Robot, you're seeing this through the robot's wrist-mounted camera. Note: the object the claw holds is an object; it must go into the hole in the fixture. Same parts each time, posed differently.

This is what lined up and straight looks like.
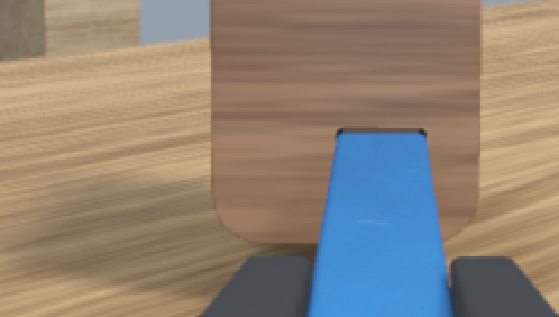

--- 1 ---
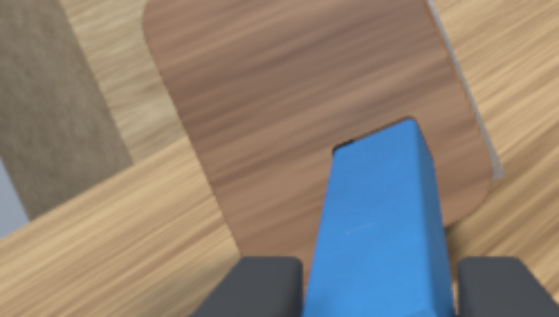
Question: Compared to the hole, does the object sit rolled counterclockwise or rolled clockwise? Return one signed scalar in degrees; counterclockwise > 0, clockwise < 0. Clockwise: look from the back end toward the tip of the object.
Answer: 0
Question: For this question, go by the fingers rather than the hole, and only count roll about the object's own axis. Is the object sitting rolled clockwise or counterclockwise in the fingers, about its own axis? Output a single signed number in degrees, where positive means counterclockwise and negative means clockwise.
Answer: 23
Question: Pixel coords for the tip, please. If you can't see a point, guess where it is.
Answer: (384, 161)
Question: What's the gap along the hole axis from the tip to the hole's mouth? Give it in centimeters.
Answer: Unclear from nearly end-on: roughly 0 to 1.1 cm. A look from the side would help.
